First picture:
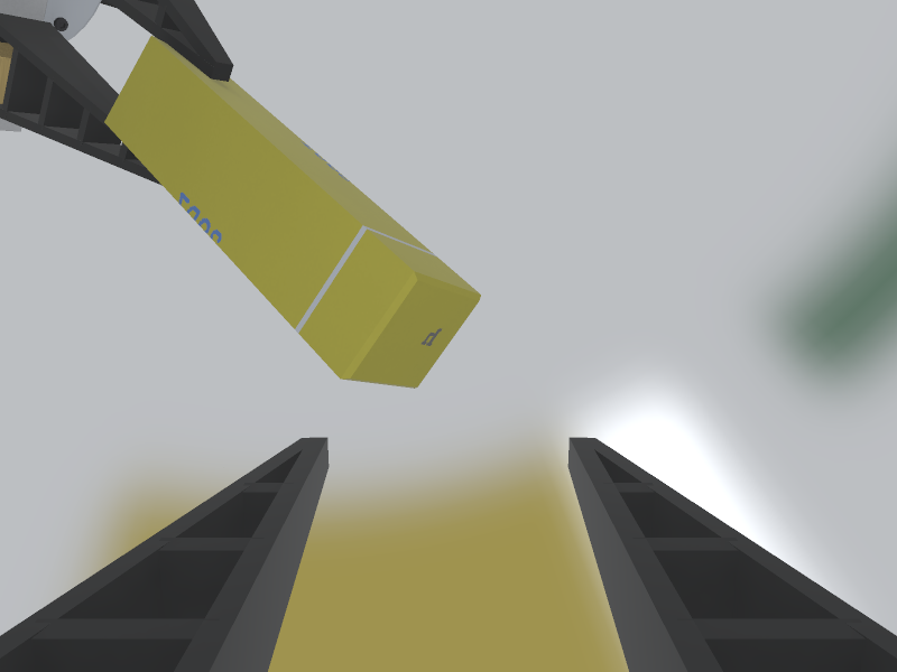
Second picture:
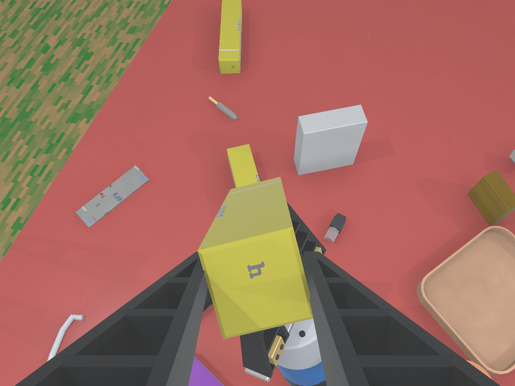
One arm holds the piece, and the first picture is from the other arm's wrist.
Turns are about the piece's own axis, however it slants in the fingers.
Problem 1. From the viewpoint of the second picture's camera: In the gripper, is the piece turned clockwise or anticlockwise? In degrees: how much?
anticlockwise, 14°

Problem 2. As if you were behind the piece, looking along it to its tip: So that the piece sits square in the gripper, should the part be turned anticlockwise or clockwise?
clockwise

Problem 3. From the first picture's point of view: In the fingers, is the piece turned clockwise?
yes

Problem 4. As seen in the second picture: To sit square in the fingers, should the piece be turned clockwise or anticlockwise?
clockwise

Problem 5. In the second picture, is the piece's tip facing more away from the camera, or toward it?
away
